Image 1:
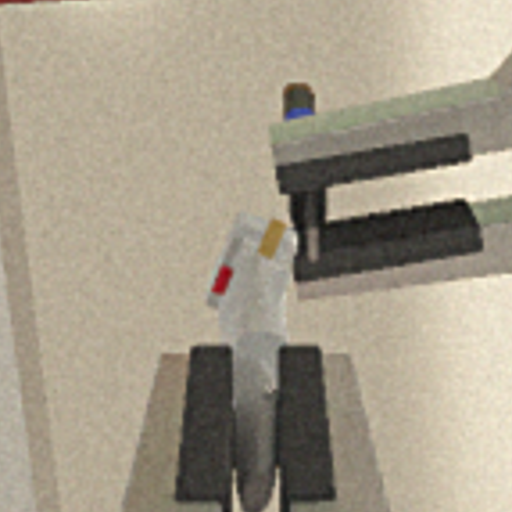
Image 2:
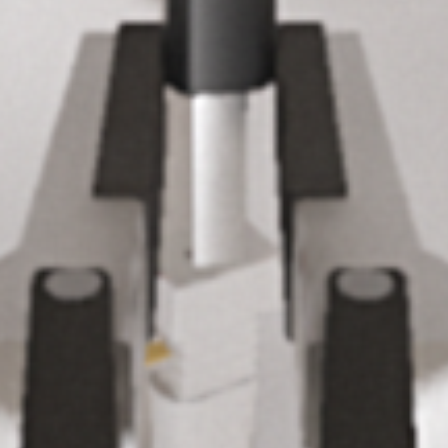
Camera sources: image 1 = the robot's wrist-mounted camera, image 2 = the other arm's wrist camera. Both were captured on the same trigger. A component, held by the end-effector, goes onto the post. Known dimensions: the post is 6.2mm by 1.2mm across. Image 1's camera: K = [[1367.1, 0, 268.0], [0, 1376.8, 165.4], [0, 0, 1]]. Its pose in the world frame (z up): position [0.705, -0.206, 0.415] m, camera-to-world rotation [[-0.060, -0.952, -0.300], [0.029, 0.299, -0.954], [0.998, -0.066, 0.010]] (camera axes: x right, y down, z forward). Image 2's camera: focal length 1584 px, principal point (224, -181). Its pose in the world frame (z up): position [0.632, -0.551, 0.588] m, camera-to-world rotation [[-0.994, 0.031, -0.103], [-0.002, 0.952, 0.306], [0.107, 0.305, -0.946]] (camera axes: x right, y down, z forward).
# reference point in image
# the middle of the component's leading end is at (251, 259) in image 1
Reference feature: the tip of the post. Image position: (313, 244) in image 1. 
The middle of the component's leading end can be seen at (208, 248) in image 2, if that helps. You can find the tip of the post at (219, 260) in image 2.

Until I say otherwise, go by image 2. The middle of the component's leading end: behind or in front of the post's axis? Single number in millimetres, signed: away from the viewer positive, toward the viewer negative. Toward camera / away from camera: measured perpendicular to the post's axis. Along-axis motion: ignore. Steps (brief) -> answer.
Image 2: leading end at (208, 248), post at (219, 260)
Image 1: leading end at (251, 259), post at (313, 244)
Let g be the gap along the axis, d the offset away from image 2's camera, and s the offset to the right in image 2
s ≈ -1.4 mm
In image 2 it looks -1.5 mm out along the axis: 0.82 g - 0.57 d = -1.5
In image 1 it looks -11.4 mm across the axis (right is positive): -1.0 d + 0.05 s = -11.4
Solving: g = 6.0 mm, d = 11.3 mm
=> +11.3
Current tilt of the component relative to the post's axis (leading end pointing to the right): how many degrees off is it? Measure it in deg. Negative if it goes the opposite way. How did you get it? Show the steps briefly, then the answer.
Leading end at (208, 248)
20 mm back along its center line: (203, 378)
If it were straight, that would be at (208, 376)
The difference has a component of 4.5 px to the left
At about 7.59 px/mm, that's 4.5 / 7.59 = 0.6 mm
Its rear end leans asin(0.6 / 20) = 2° that way, so its leading end points to the right
=> +2
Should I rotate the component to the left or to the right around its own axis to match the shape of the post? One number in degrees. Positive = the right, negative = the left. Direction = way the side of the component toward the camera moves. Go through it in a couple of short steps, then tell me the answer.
Across its leading end, its midline runs from (153, 265) to (262, 231)
Matched to the post, that would run from (145, 252) to (271, 244)
So it's rolled about 22° to the right
=> -22
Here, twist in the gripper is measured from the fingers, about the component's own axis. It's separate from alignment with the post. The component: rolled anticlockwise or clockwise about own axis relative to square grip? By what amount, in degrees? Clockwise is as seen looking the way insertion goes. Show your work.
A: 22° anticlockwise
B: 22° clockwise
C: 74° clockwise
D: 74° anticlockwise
Across its leading end, its midline runs from (153, 265) to (262, 231)
Square in the fingers, that would run from (145, 252) to (271, 244)
So it's rolled about 22° clockwise
=> B
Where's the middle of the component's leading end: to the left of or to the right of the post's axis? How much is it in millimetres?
left, 1.4 mm
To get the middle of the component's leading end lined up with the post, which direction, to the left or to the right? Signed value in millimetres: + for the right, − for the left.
+1.4
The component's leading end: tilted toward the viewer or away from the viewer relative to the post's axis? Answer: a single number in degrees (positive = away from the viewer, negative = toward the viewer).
+1
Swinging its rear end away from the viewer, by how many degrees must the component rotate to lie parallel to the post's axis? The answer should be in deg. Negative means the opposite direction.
+1
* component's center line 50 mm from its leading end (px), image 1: (254, 375)
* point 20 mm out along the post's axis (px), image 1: (317, 286)
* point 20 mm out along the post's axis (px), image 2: (219, 396)
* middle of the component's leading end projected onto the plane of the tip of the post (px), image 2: (208, 207)
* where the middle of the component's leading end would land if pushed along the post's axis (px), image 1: (251, 247)
